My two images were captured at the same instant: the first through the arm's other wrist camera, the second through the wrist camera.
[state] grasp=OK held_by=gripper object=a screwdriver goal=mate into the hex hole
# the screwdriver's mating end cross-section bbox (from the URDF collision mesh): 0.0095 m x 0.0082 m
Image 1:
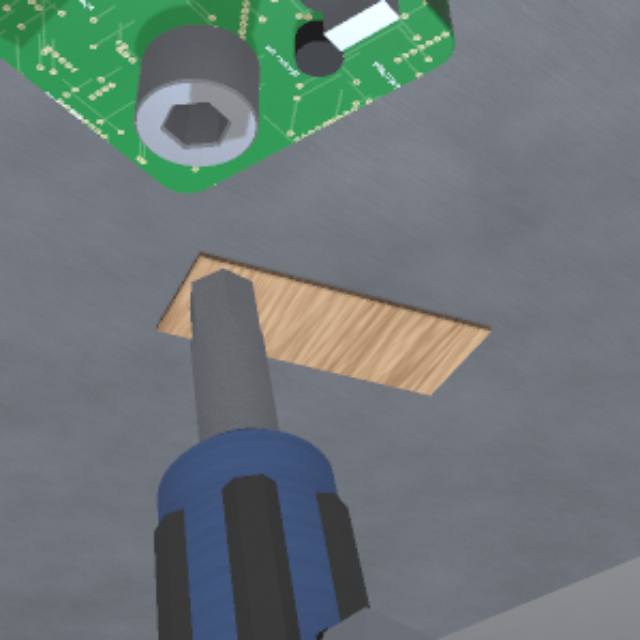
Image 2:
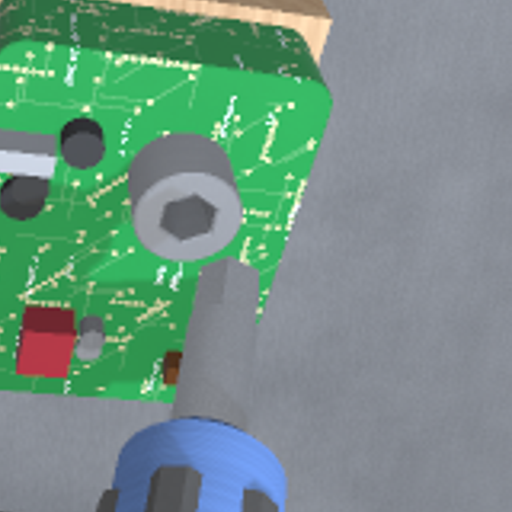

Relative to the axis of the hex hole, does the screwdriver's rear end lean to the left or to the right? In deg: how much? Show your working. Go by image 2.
Leading end at (230, 278)
30 mm back along its center line: (205, 449)
If it were straight, that would be at (270, 444)
The difference has a component of 65.3 px to the left
At about 8.42 px/mm, that's 65.3 / 8.42 = 7.8 mm
Its rear end leans asin(7.8 / 30) = 15° that way, so its leading end points to the right
Answer: 15 degrees left
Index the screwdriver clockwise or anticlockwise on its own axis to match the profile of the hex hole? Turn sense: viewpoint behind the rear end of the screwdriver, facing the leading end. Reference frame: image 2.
clockwise
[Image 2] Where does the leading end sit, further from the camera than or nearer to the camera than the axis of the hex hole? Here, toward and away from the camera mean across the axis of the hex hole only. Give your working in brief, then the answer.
Image 2: leading end at (230, 278), hex hole at (188, 219)
Image 1: leading end at (220, 292), hex hole at (196, 126)
Let g be the gap along the axis, d the offset away from image 2's camera, and s the offset to the right in image 2
s ≈ 4.3 mm
In image 2 it looks 9.3 mm out along the axis: 0.62 g + 0.79 d - 0.02 s = 9.3
In image 1 it looks 22.4 mm out along the axis: 0.71 g - 0.27 d + 0.65 s = 22.4
Solving: g = 24.7 mm, d = -7.5 mm
Answer: nearer
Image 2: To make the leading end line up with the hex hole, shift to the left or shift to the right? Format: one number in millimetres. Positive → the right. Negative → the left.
-4.3
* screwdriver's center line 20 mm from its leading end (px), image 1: (234, 400)
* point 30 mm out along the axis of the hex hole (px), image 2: (215, 348)
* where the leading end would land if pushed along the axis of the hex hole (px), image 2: (206, 178)
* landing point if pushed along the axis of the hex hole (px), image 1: (227, 160)
